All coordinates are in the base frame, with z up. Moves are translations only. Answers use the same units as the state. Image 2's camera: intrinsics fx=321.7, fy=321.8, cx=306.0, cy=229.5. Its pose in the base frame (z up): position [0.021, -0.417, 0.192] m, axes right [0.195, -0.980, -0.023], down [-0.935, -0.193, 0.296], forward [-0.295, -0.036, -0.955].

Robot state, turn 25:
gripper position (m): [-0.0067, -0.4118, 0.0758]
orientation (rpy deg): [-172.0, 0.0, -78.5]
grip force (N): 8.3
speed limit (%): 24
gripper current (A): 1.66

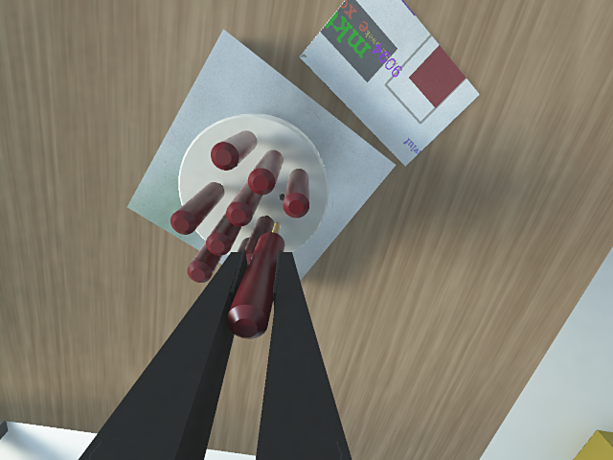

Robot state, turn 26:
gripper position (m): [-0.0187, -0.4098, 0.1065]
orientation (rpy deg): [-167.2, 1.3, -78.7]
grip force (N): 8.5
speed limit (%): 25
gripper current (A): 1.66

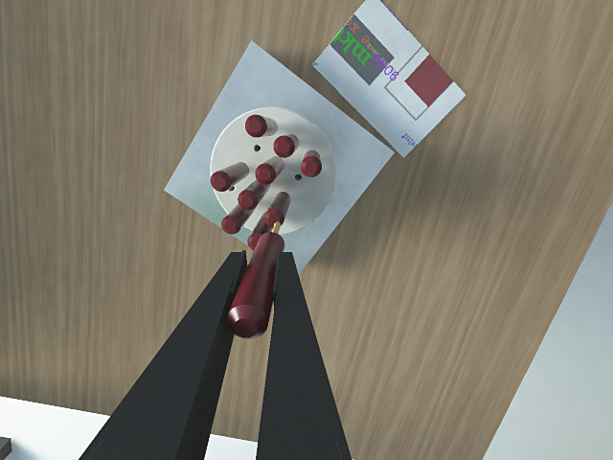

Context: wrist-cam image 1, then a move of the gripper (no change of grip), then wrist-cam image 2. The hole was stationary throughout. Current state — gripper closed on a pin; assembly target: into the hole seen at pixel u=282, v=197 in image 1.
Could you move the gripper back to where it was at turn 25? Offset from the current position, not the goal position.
[0.0120, -0.0020, -0.0307]

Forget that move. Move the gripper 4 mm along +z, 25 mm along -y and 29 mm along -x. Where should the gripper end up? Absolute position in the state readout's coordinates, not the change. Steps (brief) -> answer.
Now at [-0.0187, -0.4098, 0.1065]
Move by [-0.0290, -0.0250, 0.0040]
x: -0.0187 - 0.0290 = -0.0477
y: -0.4098 - 0.0250 = -0.4348
z: 0.1065 + 0.0040 = 0.1105
Answer: [-0.0477, -0.4348, 0.1105]
